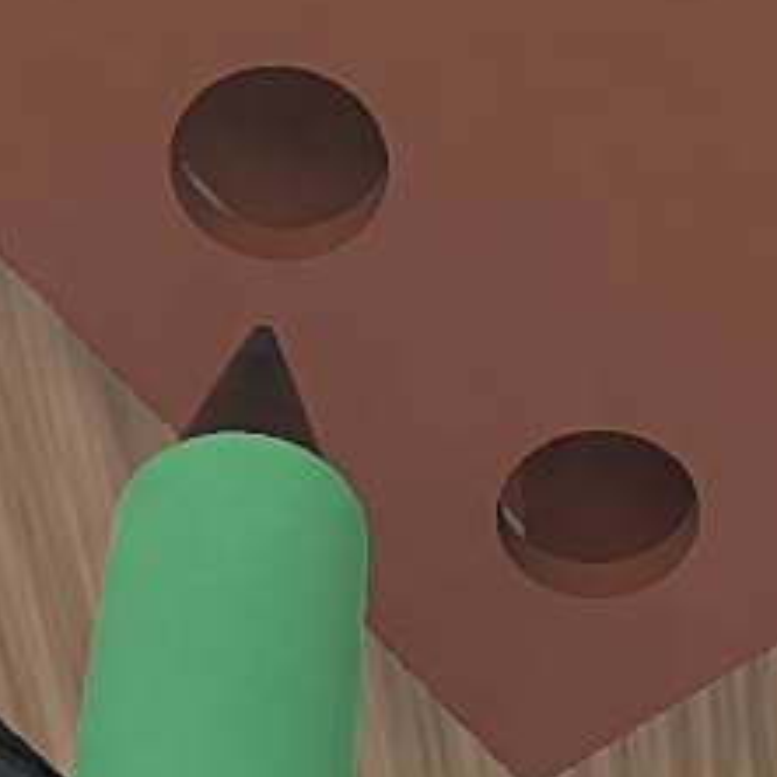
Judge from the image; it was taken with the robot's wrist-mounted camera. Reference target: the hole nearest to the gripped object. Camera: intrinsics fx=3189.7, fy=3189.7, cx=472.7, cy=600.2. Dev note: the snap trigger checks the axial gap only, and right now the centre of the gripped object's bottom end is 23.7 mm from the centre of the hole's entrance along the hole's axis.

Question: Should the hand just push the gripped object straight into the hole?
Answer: Yes. It's lined up and straight, so slide it straight in.
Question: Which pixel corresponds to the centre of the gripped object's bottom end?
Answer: [262, 334]
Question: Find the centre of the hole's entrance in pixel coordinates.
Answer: [279, 165]
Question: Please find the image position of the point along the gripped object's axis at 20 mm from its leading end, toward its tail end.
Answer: [244, 503]
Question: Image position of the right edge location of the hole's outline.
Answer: [387, 179]
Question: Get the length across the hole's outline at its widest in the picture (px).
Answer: 220
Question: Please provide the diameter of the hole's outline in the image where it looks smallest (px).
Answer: 193
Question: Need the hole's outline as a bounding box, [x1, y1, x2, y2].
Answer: [169, 65, 388, 261]
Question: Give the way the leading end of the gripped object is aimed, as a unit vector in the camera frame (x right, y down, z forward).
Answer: [0.00, -0.59, 0.81]
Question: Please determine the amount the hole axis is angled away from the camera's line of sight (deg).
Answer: 28
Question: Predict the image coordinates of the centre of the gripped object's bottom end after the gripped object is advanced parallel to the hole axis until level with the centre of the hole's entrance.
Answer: [281, 166]
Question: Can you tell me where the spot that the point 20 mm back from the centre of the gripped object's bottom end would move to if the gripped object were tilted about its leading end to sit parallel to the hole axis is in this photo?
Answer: [243, 503]
